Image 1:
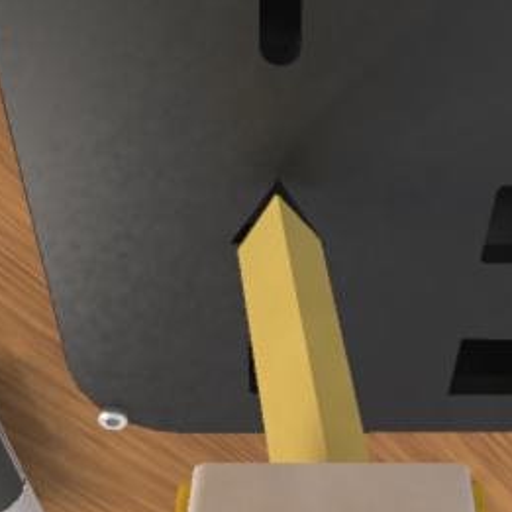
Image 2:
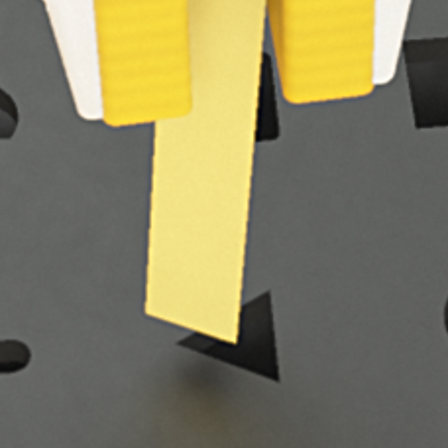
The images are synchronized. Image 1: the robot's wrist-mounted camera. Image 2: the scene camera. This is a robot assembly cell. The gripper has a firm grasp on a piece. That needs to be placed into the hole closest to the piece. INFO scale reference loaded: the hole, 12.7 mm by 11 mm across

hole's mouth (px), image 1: [277, 223]
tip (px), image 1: [278, 228]
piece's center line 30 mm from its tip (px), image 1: [319, 443]
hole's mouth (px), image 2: [241, 338]
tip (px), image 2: [201, 309]
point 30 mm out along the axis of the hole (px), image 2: [235, 160]
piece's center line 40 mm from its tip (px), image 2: [222, 17]
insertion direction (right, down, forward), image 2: [0.07, 0.60, 0.79]
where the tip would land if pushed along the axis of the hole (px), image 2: [202, 341]
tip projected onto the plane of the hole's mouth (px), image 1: [278, 198]
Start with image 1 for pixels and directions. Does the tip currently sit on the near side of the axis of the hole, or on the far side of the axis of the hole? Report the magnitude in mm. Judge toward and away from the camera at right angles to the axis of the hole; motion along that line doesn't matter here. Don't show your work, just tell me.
near side, 4.2 mm
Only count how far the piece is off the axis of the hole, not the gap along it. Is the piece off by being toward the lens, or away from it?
Toward the lens, 4.2 mm.
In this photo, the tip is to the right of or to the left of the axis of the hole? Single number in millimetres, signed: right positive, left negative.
0.1
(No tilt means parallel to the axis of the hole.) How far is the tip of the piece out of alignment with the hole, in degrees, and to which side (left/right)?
7 degrees, left
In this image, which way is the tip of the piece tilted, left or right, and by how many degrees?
Left, 7 degrees
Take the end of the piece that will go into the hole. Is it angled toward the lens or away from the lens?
Toward the lens
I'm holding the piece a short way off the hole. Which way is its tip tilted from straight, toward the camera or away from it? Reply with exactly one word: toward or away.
toward
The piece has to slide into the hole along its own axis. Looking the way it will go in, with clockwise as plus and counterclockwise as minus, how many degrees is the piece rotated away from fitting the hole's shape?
-3°
